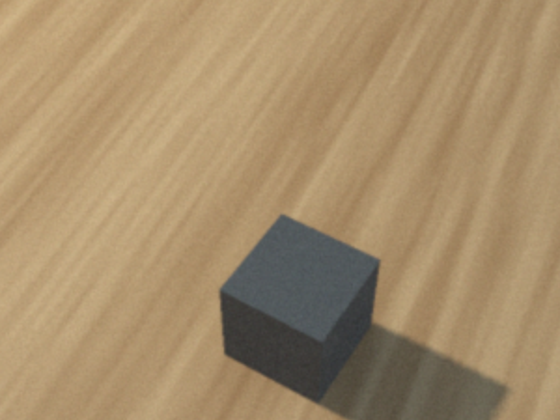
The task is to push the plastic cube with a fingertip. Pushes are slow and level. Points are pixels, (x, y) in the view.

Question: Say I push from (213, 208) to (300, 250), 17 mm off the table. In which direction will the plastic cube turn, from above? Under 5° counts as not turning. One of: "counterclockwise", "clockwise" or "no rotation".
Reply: clockwise
